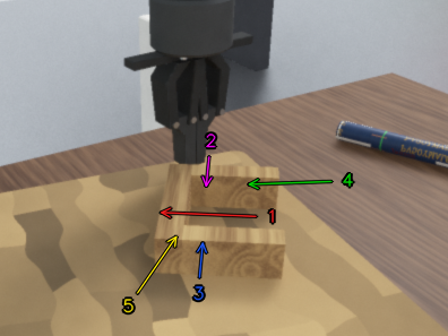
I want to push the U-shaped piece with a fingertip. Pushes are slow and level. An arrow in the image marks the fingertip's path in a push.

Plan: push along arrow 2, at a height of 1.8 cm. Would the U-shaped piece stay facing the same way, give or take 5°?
Yes
